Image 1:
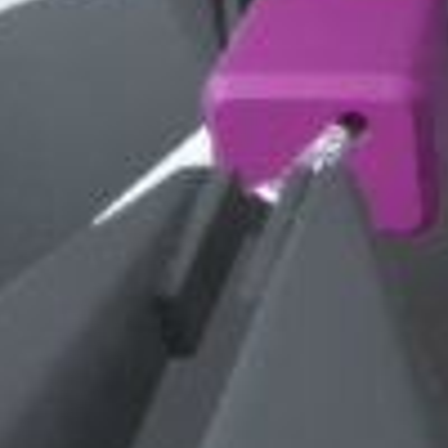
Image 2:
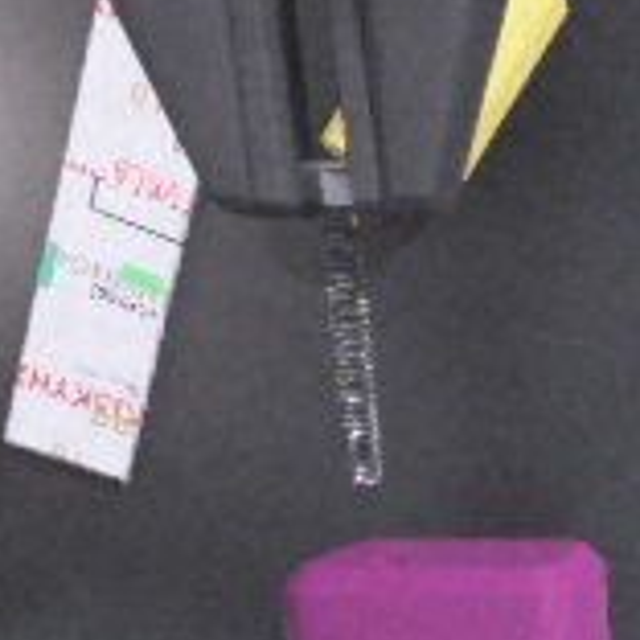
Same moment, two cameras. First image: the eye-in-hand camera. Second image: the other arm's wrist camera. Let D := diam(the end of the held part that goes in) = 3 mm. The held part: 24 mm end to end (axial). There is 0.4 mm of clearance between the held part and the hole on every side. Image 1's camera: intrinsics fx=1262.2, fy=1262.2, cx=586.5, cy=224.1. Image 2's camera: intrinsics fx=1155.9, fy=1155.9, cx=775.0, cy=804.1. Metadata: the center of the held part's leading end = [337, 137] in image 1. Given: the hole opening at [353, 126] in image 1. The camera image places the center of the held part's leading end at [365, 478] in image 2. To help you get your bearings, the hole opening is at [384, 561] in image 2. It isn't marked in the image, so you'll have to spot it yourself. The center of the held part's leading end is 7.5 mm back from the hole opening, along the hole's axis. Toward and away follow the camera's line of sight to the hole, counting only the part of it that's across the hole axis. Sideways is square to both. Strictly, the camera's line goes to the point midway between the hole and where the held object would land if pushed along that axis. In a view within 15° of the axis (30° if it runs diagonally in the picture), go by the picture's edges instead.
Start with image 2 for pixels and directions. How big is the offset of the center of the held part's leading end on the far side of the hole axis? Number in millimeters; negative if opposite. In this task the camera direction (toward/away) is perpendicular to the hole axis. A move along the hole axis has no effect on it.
-2.8
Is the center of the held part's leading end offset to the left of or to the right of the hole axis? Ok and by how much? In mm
0.8 mm left
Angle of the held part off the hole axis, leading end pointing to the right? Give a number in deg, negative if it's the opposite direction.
-1
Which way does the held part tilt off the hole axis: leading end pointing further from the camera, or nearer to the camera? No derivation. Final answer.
further
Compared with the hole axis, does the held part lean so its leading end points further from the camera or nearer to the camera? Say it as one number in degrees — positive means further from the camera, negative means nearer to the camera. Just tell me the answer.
14
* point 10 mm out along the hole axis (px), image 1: [338, 171]
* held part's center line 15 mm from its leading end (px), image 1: [293, 182]
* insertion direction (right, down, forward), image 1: [0.02, -0.57, 0.82]
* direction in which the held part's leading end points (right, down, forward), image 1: [0.11, -0.36, 0.92]
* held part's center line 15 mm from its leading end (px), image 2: [346, 294]
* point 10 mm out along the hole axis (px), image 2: [371, 447]
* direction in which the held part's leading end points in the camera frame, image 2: [-0.09, 0.83, 0.55]
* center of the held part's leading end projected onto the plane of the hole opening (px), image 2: [376, 566]
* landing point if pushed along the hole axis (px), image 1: [349, 104]
